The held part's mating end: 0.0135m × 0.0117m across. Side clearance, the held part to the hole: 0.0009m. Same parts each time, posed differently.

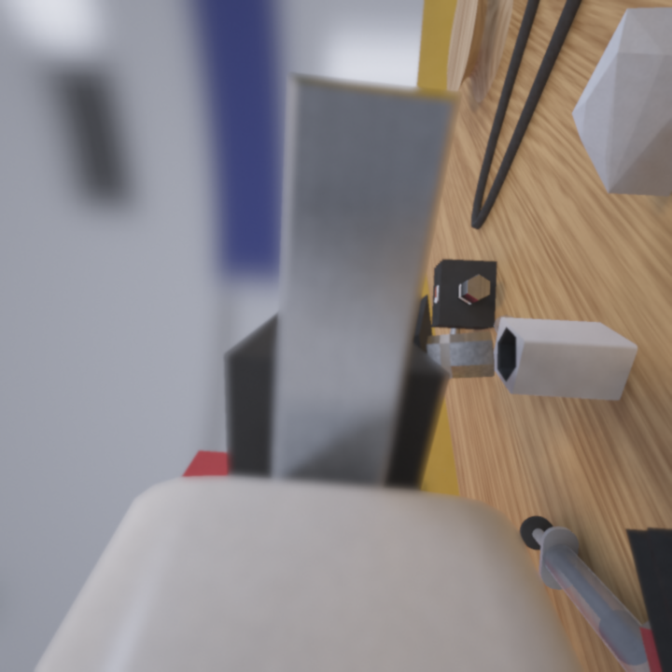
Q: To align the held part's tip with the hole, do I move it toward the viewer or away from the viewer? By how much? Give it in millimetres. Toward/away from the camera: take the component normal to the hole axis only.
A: Away, 4.7 mm
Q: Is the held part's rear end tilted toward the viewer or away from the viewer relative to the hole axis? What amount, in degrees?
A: Away, 16°
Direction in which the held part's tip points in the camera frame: [0.94, -0.08, -0.32]

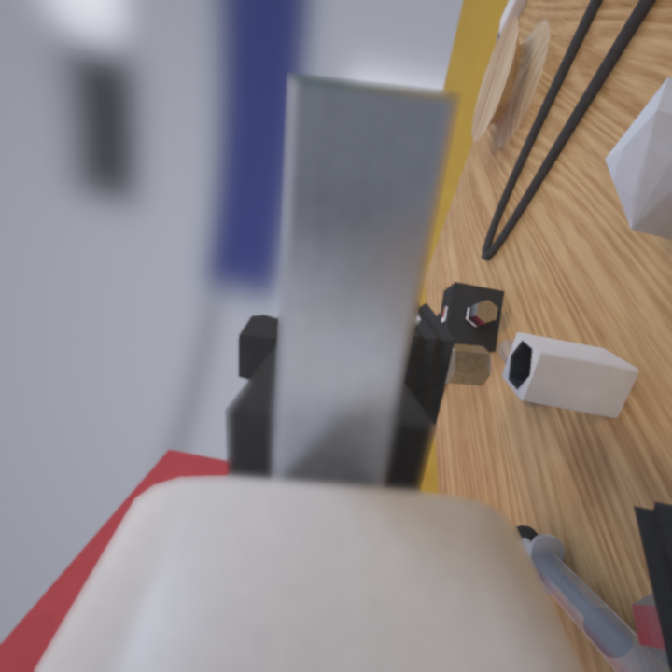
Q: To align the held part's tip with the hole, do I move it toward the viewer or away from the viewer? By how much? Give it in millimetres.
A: Toward, 1.1 mm
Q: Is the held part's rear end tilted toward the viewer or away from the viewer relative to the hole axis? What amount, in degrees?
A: Toward, 2°
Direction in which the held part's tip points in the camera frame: [1.00, 0.09, 0.03]

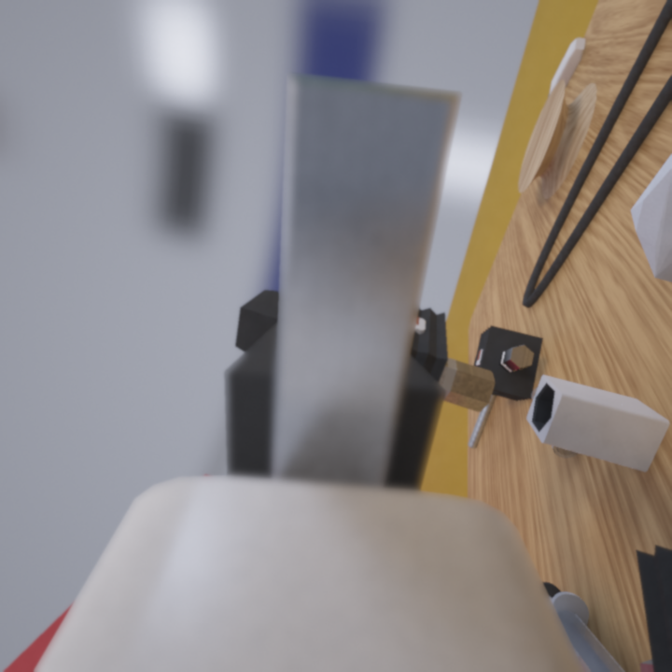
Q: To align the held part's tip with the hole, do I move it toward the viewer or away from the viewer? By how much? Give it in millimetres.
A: Away, 10.7 mm
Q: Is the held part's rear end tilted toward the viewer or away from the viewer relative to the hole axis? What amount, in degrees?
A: Toward, 2°
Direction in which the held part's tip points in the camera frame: [0.95, 0.30, -0.11]

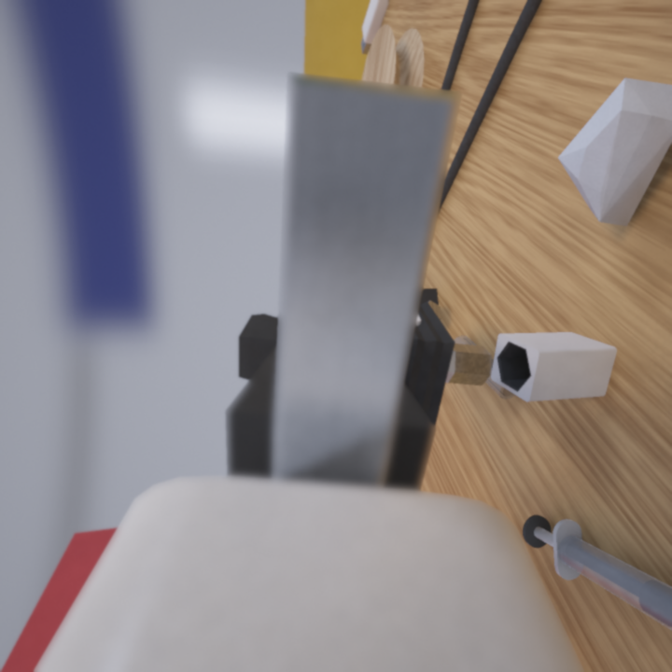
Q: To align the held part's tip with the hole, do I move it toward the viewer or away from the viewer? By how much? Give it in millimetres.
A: Toward, 3.4 mm
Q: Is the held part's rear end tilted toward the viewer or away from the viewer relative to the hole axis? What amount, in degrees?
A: Away, 12°
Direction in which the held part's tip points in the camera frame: [1.00, 0.09, 0.03]

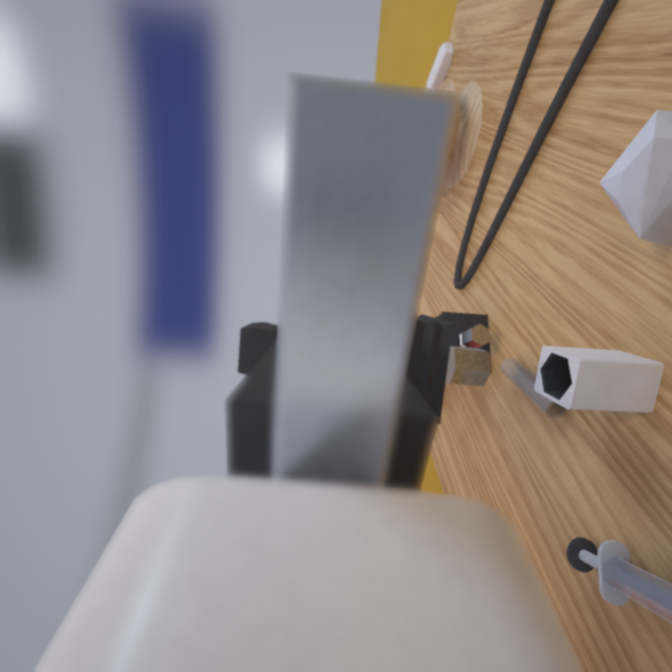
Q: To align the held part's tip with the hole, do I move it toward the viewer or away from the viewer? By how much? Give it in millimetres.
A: Away, 1.0 mm
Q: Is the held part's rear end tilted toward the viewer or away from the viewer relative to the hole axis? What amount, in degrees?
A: Away, 5°
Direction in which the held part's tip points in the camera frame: [1.00, 0.09, 0.03]

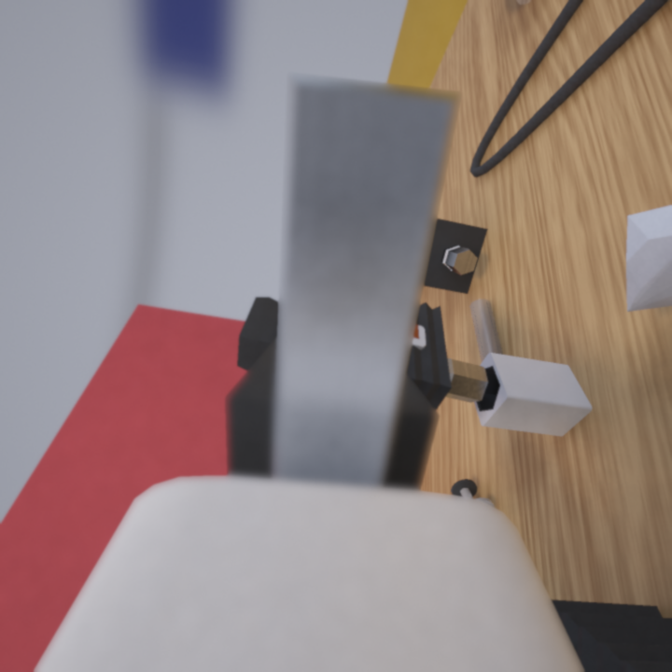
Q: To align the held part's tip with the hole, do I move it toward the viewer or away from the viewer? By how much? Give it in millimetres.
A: Away, 1.4 mm
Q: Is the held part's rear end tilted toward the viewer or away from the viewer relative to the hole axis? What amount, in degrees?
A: Away, 4°
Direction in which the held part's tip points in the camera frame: [0.97, 0.23, 0.06]

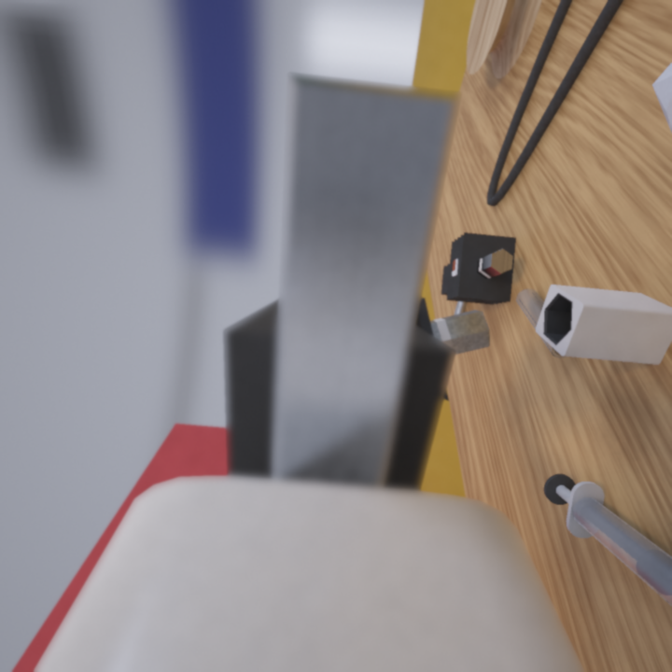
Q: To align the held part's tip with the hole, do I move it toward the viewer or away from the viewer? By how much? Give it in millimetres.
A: Toward, 0.9 mm
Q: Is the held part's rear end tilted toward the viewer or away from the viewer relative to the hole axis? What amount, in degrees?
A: Away, 7°
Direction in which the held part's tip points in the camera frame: [0.96, -0.24, -0.11]

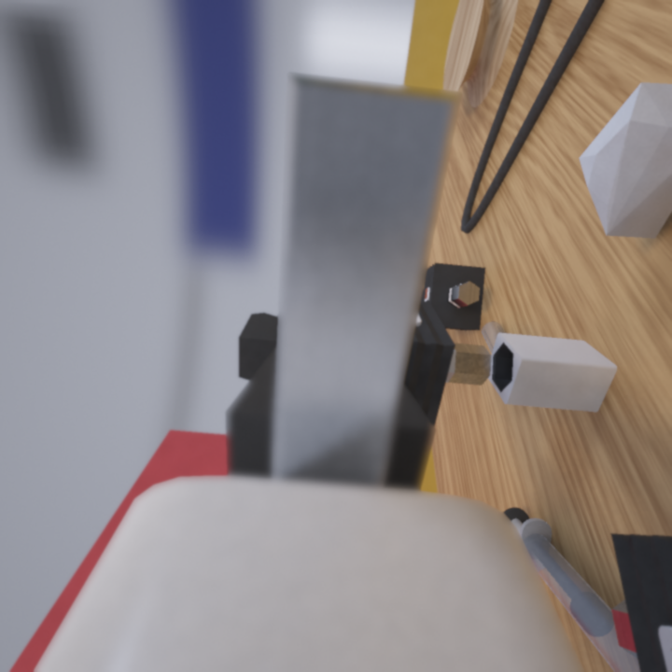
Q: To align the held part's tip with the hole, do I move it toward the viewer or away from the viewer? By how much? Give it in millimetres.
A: 0.0 mm
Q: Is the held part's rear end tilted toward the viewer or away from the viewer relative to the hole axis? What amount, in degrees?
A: 0°
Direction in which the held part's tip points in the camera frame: [1.00, 0.09, 0.03]
